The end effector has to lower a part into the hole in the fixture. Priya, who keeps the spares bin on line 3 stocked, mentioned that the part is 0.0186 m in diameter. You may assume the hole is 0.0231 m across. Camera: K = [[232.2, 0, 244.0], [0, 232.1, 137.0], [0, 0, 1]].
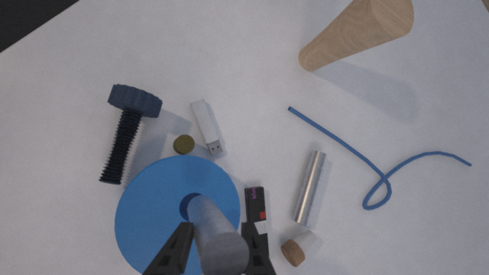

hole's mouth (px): (193, 207)
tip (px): (200, 208)
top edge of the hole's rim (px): (194, 192)
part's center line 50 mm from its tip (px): (212, 232)
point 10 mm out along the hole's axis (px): (196, 209)
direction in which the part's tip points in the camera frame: [-0.29, 0.06, 0.95]
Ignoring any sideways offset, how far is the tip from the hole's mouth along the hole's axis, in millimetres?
Can't tell exactly when looking along the axis: probably 25 to 46 mm. A look from the side would help.
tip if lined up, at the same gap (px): (200, 214)
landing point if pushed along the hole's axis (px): (193, 201)
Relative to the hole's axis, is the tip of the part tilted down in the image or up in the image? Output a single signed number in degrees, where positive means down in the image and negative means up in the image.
-1.8
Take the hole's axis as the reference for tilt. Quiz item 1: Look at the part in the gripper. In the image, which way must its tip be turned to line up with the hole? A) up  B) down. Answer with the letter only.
B
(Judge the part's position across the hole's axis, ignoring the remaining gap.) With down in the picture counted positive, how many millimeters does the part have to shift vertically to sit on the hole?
4.3 mm
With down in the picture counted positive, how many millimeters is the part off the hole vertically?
-4.3 mm
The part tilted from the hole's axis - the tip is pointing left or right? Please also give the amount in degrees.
right, 4.8°
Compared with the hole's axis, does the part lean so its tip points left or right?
right
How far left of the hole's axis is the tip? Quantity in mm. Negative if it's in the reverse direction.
0.1
